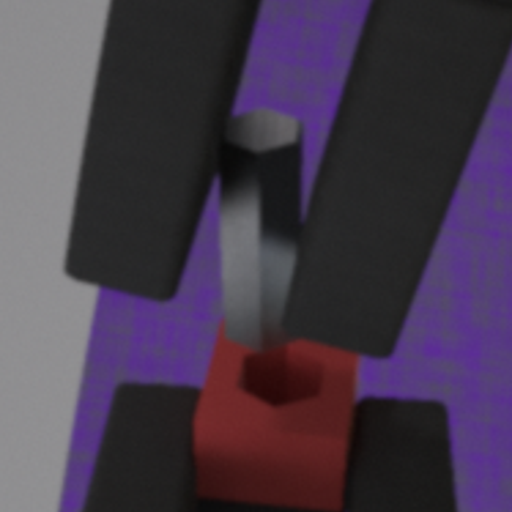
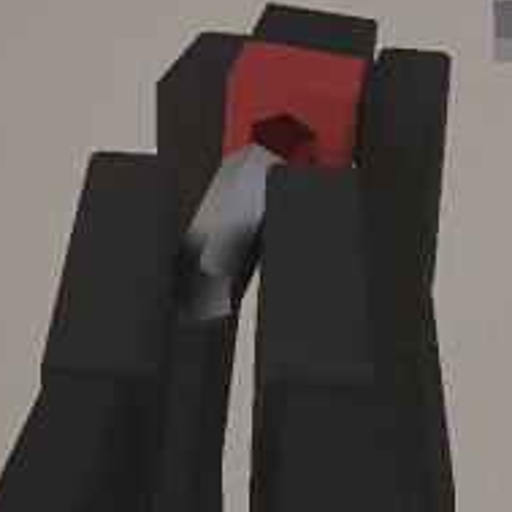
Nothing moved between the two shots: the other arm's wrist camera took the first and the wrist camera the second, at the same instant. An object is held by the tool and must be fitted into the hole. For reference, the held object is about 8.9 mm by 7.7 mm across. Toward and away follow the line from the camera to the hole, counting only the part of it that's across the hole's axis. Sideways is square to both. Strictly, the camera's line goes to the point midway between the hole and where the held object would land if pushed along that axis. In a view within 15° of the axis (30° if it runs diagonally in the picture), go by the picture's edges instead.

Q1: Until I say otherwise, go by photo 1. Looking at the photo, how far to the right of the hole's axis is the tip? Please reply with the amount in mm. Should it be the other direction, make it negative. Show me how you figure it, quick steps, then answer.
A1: Tip at [263, 328], hole at [281, 375]
Gap along the axis ≈ 6.3 mm
Pushed straight in, it lands at [263, 374]
Its miss has a component of 17.8 px to the left
Scale that way ≈ 9.33 px/mm
Offset = 17.8 / 9.33 = 1.9 mm
So: -1.9
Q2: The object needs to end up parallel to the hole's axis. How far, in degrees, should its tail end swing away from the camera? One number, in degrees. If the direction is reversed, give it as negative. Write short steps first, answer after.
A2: Tip at [263, 328]
20 mm back along its center line: [261, 170]
If it were straight, that would be at [267, 166]
The difference has a component of 3.7 px nearer to the camera
At about 5.72 px/mm, that's 3.7 / 5.72 = 0.6 mm
Its tail end leans asin(0.6 / 20) = 2° that way, so its tip points further from the camera
So: 2
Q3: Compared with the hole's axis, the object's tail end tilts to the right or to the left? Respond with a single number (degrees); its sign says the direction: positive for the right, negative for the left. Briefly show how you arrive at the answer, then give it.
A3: Tip at [263, 328]
20 mm back along its center line: [261, 170]
If it were straight, that would be at [267, 166]
The difference has a component of 6.1 px to the left
At about 10.59 px/mm, that's 6.1 / 10.59 = 0.6 mm
Its tail end leans asin(0.6 / 20) = 2° that way, so its tip points to the right
So: -2
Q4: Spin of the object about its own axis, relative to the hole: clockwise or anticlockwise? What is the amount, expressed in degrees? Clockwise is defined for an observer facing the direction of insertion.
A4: 5° anticlockwise
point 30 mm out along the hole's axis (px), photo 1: [289, 134]
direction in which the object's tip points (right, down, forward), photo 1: [-0.08, 0.67, 0.74]
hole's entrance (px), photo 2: [283, 146]
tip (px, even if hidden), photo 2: [257, 170]
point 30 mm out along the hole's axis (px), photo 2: [225, 285]
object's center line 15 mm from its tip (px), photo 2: [224, 242]
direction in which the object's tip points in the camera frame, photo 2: [0.17, -0.58, 0.79]
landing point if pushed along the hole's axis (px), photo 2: [268, 144]
